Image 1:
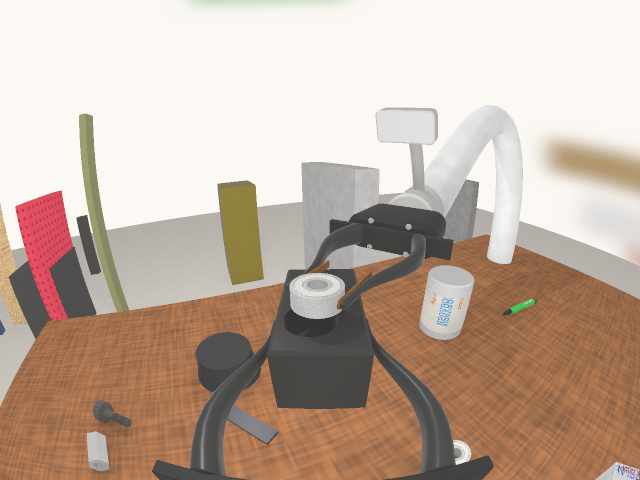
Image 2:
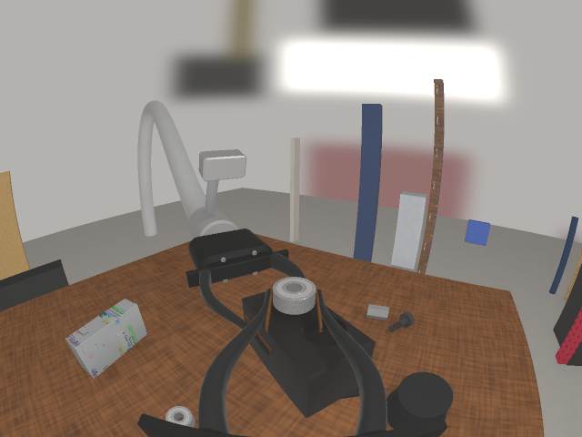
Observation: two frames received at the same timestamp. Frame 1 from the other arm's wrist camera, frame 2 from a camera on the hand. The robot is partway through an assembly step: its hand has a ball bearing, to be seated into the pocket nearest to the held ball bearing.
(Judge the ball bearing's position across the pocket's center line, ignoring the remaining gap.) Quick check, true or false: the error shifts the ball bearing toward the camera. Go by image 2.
True
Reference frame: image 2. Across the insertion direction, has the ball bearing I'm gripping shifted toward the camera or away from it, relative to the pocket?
It has shifted toward the camera.
